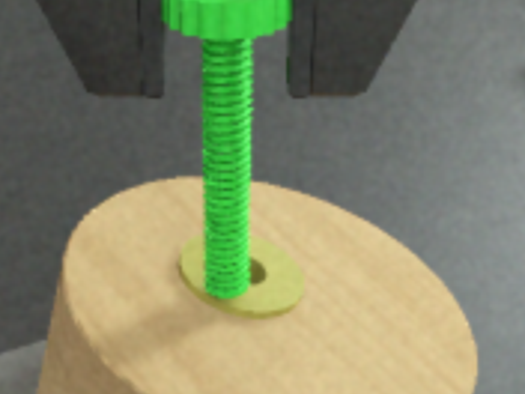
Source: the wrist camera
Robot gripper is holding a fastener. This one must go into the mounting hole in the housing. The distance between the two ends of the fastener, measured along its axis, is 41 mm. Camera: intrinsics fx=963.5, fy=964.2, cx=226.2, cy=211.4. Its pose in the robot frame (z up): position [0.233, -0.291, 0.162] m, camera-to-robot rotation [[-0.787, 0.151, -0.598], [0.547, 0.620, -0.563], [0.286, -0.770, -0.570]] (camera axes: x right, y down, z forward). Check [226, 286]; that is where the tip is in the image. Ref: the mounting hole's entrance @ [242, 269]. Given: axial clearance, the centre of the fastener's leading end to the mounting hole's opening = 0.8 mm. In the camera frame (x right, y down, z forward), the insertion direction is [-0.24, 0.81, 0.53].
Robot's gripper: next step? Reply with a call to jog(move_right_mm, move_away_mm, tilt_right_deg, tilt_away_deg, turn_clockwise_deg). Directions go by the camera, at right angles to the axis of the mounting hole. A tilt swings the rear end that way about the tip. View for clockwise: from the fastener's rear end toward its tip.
jog(1.4, 6.0, 14, 2, 0)

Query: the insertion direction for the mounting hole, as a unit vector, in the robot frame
[0.00, 0.07, -1.00]

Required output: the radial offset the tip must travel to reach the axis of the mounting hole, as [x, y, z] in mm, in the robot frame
[-5.3, -3.1, -0.2]

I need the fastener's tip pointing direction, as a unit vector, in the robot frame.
[-0.19, 0.22, -0.96]

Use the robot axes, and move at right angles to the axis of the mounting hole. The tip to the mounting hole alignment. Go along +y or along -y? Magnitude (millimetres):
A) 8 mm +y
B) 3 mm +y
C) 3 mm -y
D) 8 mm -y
C
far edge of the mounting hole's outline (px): [246, 255]
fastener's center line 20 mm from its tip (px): [226, 152]
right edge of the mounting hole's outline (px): [266, 276]
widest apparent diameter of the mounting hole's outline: 50 px
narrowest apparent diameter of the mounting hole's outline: 28 px
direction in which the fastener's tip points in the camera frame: [0.00, 0.85, 0.53]
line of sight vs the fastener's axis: 53°
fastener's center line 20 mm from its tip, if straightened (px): [266, 158]
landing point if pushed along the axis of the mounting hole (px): [225, 291]
